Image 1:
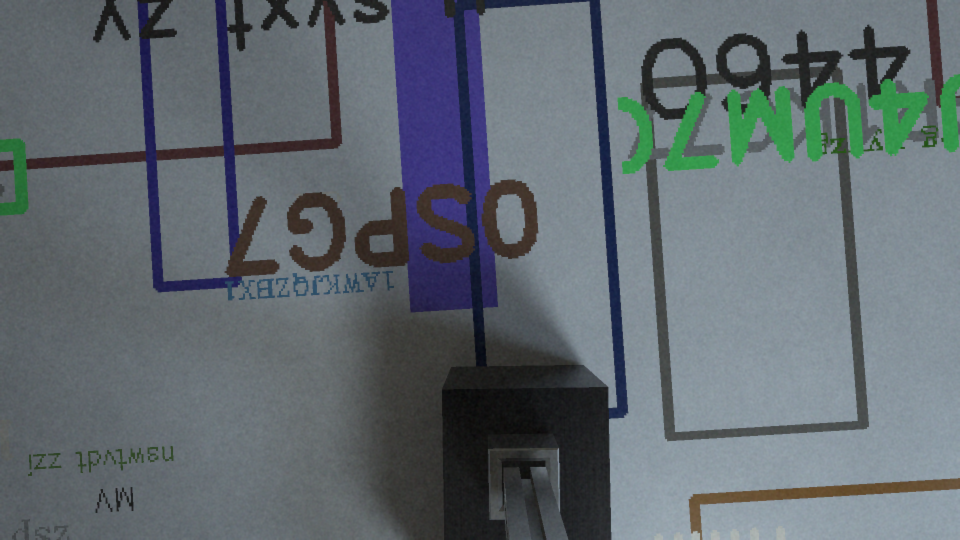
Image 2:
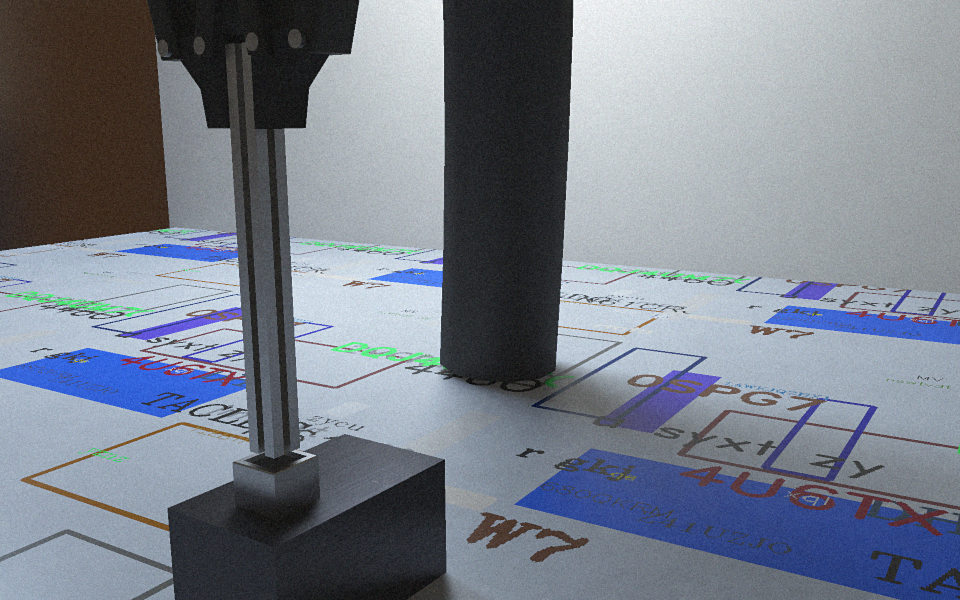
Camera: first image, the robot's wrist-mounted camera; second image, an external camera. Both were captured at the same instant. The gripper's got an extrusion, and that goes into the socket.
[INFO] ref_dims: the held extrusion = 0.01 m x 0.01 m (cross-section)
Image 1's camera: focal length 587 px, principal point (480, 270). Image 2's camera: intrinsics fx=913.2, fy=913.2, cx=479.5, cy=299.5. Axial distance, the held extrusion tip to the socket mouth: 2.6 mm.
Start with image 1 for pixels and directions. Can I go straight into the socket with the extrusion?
Yes. It's lined up and straight, so push it straight in.
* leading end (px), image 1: (524, 488)
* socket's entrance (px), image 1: (524, 484)
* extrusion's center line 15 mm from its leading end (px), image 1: (529, 513)
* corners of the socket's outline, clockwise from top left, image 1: (501, 462), (545, 462), (546, 506), (502, 506)
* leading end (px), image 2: (275, 449)
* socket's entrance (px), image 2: (275, 458)
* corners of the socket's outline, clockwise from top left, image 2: (248, 460), (276, 449), (302, 456), (274, 468)
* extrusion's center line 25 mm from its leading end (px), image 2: (270, 365)
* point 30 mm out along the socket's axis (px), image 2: (270, 357)
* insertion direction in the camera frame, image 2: [0.01, 0.98, 0.20]
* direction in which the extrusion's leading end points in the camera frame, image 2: [0.01, 0.98, 0.20]
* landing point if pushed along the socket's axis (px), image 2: (275, 458)
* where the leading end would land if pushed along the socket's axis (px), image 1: (524, 484)
